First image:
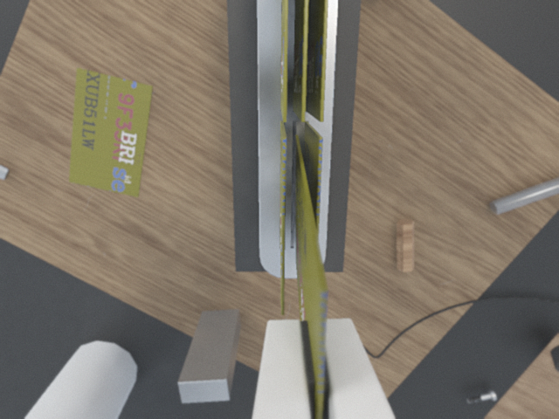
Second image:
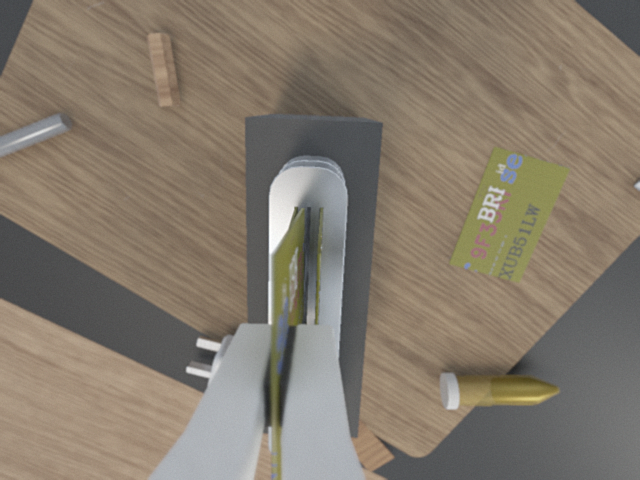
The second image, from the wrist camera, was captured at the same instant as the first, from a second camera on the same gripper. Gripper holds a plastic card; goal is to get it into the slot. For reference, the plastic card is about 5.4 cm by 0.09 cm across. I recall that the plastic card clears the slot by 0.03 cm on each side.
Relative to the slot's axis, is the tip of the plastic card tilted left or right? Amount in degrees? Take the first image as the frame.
1° right

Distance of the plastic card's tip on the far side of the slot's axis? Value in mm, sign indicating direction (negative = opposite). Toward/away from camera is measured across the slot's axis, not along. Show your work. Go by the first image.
The first image: tip at [296, 204], slot at [293, 188]
The second image: tip at [302, 283], slot at [306, 274]
Let g be the gap along the axis, d the offset away from the first image's camera, and s the offset to the right in the first image
s ≈ 0.3 mm
In the first image it looks 6.4 mm out along the axis: 0.25 g + 0.97 d = 6.4
In the second image it looks 3.1 mm out along the axis: 0.38 g - 0.9 d + 0.24 s = 3.1
Solving: g = 14.7 mm, d = 2.8 mm
=> 2.8

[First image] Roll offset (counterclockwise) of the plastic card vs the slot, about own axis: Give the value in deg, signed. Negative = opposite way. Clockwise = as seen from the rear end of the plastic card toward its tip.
2

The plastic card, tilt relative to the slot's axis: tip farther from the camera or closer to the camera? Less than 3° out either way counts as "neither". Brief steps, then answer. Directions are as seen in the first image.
Tip at [296, 204]
50 mm back along its center line: [305, 286]
If it were straight, that would be at [306, 261]
The difference has a component of 24.8 px farther from the camera
At about 3.49 px/mm, that's 24.8 / 3.49 = 7.1 mm
Its rear end leans asin(7.1 / 50) = 8° that way, so its tip points closer to the camera
=> closer
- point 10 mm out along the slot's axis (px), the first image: [294, 194]
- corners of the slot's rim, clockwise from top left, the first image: [292, 123], [296, 123], [293, 246], [290, 246]
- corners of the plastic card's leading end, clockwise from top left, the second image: [301, 211], [304, 211], [303, 351], [301, 350]
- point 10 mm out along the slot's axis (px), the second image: [305, 285]
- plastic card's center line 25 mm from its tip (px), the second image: [298, 304]
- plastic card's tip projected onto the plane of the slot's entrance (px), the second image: [304, 268]
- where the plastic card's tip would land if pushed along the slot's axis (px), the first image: [295, 194]
